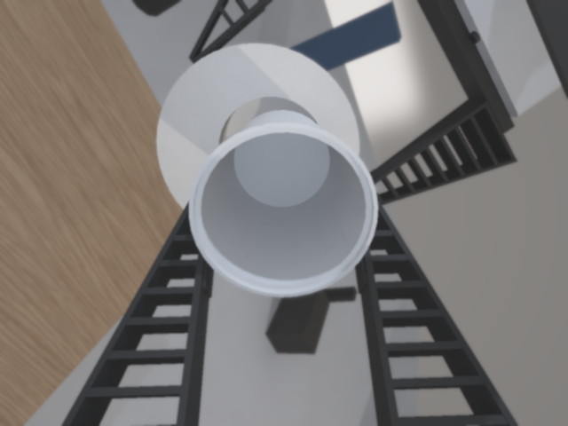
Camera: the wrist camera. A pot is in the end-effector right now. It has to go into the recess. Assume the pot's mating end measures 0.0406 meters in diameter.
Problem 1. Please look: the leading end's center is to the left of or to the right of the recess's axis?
right

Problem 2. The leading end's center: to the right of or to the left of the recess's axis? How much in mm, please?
4.3 mm right

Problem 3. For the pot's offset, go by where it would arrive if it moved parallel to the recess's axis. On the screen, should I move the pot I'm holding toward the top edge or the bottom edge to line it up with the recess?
top

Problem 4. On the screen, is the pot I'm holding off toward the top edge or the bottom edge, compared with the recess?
bottom

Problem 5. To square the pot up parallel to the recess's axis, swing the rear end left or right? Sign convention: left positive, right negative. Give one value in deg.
0

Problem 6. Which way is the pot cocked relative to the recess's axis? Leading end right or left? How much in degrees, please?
0°
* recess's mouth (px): (271, 152)
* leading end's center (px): (282, 161)
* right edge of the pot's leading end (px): (331, 161)
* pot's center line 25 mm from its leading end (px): (282, 179)
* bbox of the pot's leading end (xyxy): [231, 110, 331, 208]
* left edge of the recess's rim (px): (218, 152)
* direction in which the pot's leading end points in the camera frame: [-0.03, -0.37, 0.93]
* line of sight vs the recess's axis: 13°

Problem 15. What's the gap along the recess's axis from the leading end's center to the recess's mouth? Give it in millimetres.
Unclear when looking along the axis: roughly 3 to 19 mm. A look from the side would settle it.
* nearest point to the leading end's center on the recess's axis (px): (271, 157)
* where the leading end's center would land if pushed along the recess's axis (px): (281, 156)
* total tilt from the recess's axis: 1°
